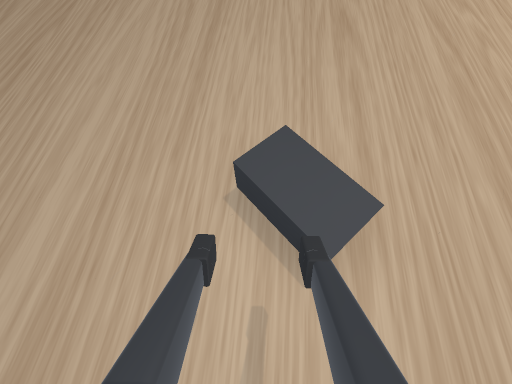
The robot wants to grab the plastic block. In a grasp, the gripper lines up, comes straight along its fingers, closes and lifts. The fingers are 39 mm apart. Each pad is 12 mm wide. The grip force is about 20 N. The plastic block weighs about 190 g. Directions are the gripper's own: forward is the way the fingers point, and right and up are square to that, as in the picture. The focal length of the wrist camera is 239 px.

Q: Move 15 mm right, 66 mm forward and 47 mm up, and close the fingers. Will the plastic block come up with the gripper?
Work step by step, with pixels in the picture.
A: Open fingertips: (252, 126) and (313, 127)
Their height above the table: 70 mm
Way in: clear.
Between the pads: nothing. They close 34 mm to the side of it.
Answer: No.

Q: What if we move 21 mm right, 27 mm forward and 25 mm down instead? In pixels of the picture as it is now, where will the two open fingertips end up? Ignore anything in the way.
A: (260, 255) and (323, 256)

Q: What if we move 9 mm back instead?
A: (212, 260) and (302, 261)
